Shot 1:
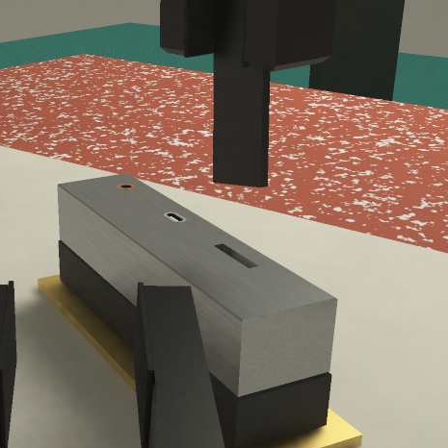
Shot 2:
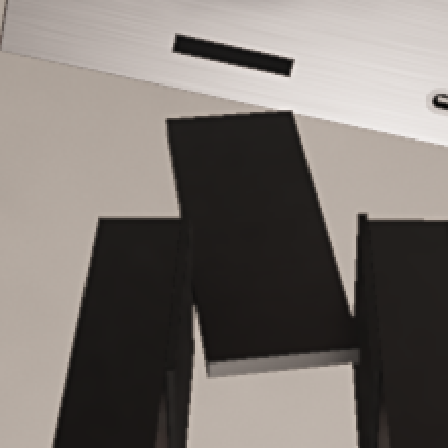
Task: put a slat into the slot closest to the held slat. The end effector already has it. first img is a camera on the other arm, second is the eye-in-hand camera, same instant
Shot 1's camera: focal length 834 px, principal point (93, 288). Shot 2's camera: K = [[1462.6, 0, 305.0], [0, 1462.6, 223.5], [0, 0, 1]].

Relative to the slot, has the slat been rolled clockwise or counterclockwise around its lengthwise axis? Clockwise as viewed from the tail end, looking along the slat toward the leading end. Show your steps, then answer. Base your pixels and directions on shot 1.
Across its leading end, its midline runs from (216, 182) to (264, 187)
Matched to the slot, that would run from (221, 181) to (258, 188)
So it's rolled about 13° counterclockwise
Answer: Counterclockwise
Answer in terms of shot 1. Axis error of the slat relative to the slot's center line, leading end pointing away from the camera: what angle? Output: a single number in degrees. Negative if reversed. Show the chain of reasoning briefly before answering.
If it were straight, the slat would be seen about 72° from end-on
It's seen about 83° from end-on
Its tail end leans 83 - 72 = 11° away from the camera, so its leading end points towards the camera
Answer: -11
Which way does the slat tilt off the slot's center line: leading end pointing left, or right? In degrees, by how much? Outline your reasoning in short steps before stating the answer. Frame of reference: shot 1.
Leading end at (239, 184)
50 mm back along its center line: (241, 13)
If it were straight, that would be at (248, 14)
The difference has a component of 6.4 px left
At about 3.55 px/mm, that's 6.4 / 3.55 = 1.8 mm
Its tail end leans asin(1.8 / 50) = 2° that way, so its leading end points right
Answer: Right, 2°
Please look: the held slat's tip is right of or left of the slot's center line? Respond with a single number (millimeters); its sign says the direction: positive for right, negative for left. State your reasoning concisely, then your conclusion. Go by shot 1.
Leading end at (239, 184), slot at (235, 255)
Gap along the axis ≈ 23.5 mm
Pushed straight in, it lands at (235, 255)
Its miss has a component of 0.3 px right
Scale that way ≈ 3.19 px/mm
Offset = 0.3 / 3.19 = 0.1 mm
Answer: 0.1
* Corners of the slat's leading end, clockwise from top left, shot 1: (212, 182), (219, 181), (267, 186), (260, 187)
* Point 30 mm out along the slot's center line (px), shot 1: (240, 164)
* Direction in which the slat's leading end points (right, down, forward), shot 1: [0.03, 0.97, 0.24]
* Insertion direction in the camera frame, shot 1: [0.03, 0.91, 0.42]
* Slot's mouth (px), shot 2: (233, 55)
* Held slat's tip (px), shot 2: (229, 121)
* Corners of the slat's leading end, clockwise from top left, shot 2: (165, 117), (292, 108), (291, 124), (165, 133)
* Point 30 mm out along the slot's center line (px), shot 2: (228, 140)
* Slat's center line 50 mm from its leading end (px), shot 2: (278, 336)
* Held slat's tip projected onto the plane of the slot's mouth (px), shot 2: (233, 56)
